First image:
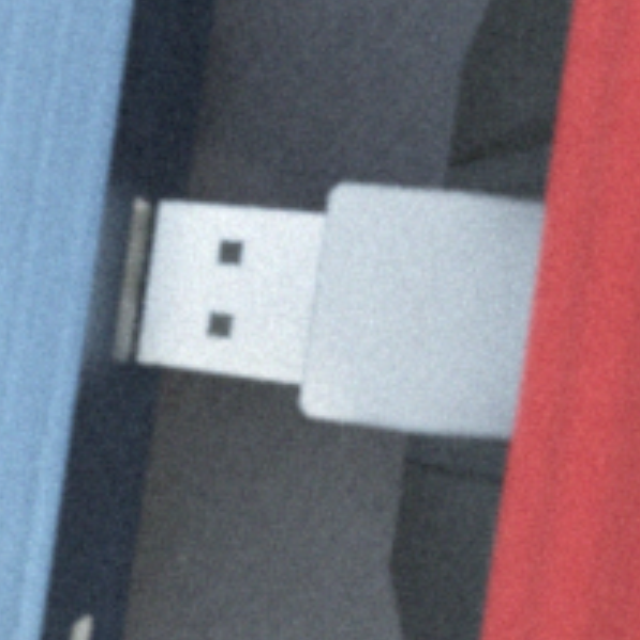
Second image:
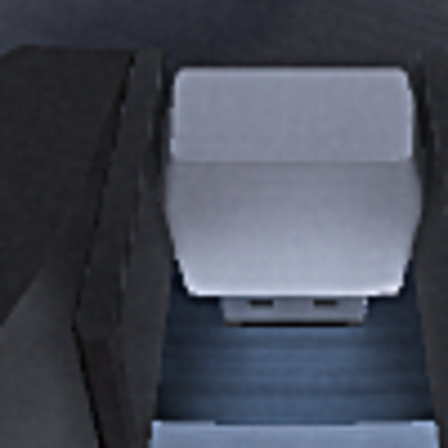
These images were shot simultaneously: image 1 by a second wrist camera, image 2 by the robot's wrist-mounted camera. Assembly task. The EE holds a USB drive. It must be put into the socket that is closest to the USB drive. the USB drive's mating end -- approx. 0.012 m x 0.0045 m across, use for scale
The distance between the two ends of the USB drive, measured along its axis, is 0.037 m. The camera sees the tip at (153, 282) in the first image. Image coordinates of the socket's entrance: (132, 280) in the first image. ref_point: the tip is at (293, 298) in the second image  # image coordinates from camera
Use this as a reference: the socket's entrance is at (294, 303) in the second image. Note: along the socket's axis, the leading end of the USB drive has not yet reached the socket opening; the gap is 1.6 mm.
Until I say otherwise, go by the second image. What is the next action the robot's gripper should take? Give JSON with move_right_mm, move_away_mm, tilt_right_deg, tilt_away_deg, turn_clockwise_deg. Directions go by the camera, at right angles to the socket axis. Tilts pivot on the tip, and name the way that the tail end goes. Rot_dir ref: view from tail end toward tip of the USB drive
{"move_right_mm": 0.0, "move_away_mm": 0.0, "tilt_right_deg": 0, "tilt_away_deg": 0, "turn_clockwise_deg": 0}
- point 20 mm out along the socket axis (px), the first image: (417, 313)
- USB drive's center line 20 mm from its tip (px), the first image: (442, 315)
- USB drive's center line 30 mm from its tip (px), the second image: (292, 164)
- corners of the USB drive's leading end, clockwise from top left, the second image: (225, 274), (361, 274), (363, 320), (224, 320)
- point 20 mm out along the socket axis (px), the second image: (293, 226)
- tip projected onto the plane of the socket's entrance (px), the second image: (293, 303)
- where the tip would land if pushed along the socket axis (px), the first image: (132, 280)
